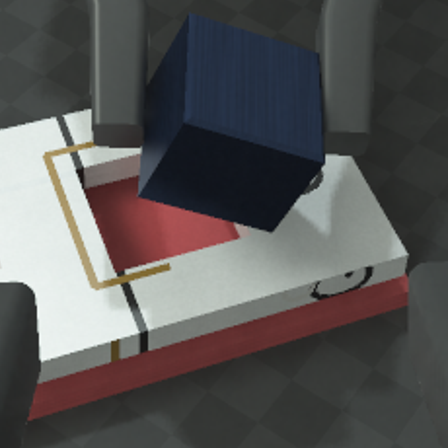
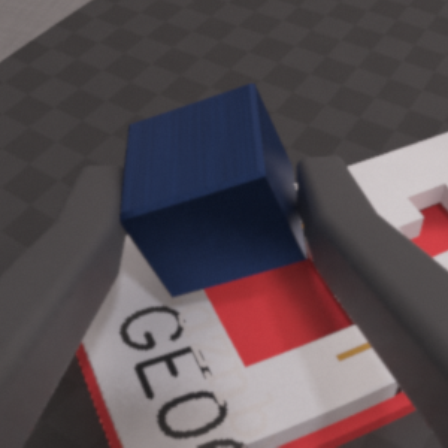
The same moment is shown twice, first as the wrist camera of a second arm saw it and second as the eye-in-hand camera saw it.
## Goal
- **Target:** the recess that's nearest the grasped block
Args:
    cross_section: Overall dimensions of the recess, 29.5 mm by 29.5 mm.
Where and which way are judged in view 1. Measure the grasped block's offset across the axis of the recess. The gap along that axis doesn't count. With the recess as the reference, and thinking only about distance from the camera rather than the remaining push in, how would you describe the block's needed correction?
Further from the camera
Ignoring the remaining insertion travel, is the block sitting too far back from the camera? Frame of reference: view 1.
No.
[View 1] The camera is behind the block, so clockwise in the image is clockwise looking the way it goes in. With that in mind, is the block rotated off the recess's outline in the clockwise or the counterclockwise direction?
It's rotated off in the clockwise direction.
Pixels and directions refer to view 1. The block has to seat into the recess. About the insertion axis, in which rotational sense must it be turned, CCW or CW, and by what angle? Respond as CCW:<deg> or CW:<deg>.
CCW:21
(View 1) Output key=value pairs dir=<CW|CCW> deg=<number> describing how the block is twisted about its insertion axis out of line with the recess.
dir=CW deg=21
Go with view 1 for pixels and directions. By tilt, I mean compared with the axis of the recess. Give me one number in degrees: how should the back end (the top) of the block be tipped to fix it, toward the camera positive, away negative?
-3°
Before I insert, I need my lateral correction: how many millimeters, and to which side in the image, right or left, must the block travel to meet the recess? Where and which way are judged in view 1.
9.1 mm, left
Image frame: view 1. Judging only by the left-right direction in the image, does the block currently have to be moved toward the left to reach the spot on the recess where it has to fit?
Yes
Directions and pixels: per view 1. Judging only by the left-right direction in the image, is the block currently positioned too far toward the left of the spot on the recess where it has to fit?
No
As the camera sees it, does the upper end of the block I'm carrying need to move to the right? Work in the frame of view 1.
No
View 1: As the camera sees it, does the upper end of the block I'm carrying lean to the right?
Yes
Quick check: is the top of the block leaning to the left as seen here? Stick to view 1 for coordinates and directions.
No.
